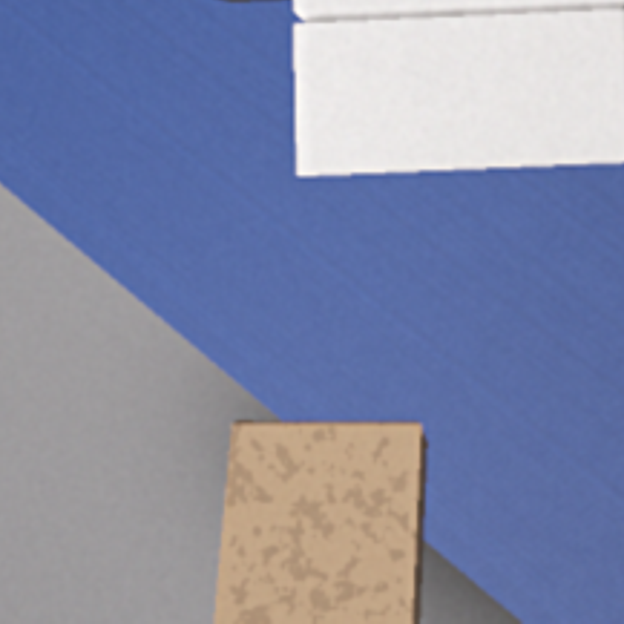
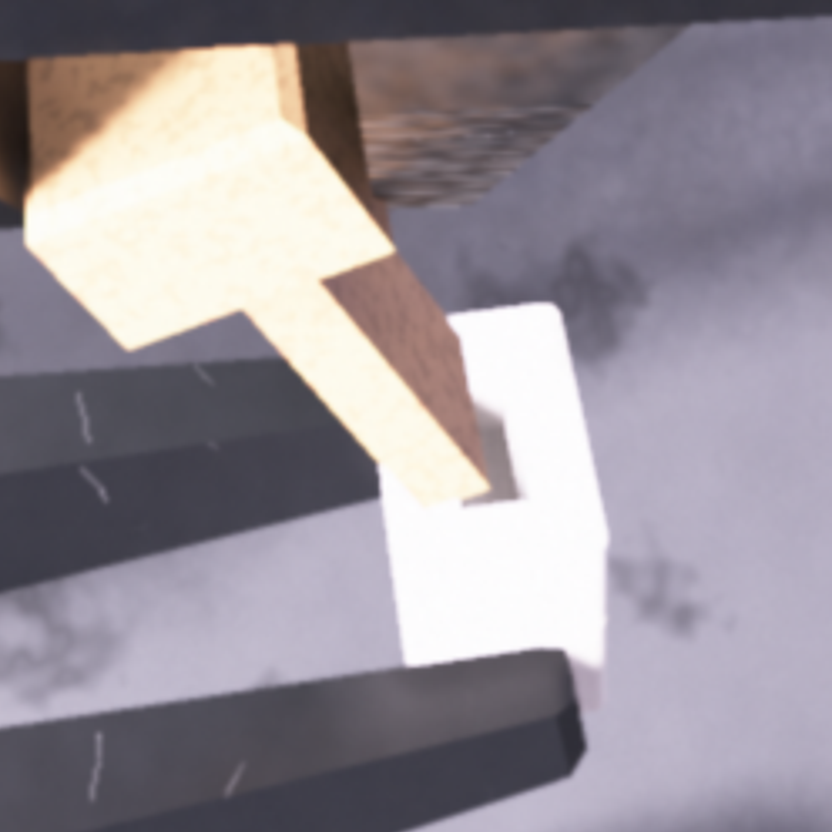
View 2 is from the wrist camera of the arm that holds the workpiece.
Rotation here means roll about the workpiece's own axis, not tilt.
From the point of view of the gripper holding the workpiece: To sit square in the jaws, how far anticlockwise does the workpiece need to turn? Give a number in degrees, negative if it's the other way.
-5
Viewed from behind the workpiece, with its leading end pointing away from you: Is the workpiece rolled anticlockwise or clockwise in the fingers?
anticlockwise
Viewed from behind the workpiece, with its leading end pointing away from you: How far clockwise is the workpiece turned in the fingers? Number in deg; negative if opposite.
-5
